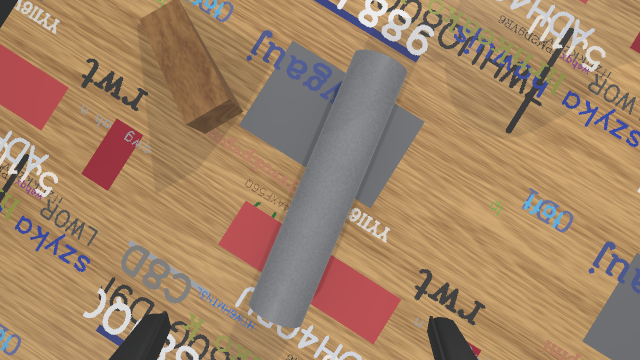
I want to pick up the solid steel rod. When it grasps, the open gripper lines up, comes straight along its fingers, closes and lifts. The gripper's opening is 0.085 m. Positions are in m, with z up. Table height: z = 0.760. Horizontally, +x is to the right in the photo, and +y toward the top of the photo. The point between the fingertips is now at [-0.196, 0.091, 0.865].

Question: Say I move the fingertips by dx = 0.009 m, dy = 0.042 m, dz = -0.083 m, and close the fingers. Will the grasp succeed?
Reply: No.

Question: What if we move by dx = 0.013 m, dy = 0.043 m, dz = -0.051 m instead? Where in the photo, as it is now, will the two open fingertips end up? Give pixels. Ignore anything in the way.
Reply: [243, 190] and [427, 191]

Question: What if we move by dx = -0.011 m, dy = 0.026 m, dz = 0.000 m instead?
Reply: [136, 241] and [392, 244]
